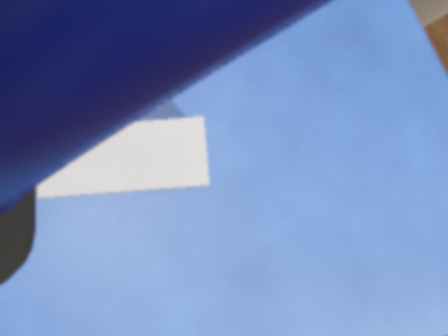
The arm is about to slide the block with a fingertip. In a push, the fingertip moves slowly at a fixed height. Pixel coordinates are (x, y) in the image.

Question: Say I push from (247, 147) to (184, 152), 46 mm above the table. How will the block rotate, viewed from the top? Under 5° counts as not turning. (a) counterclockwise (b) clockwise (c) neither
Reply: c
